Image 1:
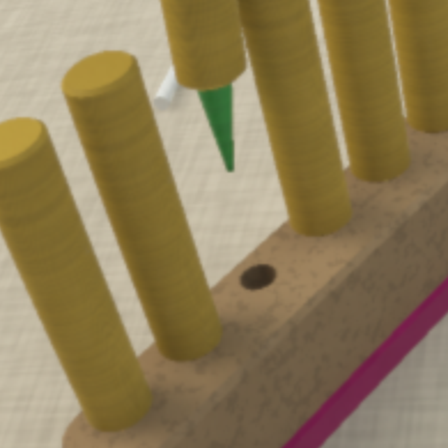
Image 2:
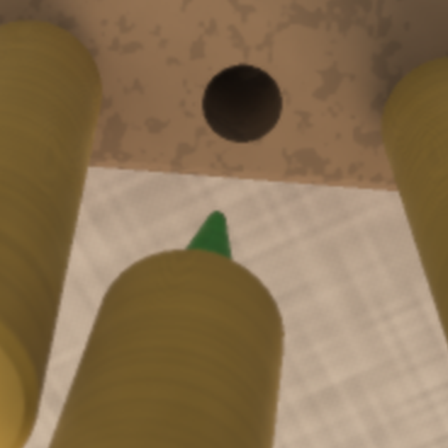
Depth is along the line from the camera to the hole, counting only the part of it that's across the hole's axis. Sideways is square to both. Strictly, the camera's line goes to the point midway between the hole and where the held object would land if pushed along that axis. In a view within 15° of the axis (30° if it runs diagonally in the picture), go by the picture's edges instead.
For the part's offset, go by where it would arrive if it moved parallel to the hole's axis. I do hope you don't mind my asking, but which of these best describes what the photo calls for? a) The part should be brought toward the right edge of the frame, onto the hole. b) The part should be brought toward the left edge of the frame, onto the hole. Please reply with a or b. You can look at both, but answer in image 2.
a

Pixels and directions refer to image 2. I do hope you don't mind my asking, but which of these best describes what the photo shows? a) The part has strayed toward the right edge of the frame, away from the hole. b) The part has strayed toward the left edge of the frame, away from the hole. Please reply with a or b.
b

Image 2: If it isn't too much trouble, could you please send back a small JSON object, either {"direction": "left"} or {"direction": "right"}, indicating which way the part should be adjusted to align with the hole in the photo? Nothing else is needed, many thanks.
{"direction": "right"}

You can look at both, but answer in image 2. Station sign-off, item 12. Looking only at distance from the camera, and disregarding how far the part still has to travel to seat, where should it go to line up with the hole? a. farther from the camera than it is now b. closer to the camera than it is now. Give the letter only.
b

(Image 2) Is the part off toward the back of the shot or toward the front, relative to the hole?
Toward the back

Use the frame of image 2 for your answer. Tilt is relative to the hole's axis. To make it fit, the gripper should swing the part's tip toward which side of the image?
Left
